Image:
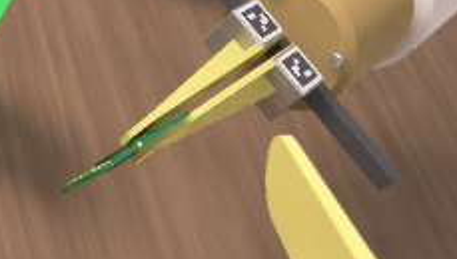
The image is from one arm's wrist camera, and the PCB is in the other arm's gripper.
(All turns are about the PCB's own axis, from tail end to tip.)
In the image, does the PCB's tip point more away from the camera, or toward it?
toward
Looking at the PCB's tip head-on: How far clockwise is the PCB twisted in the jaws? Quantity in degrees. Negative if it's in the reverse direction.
10
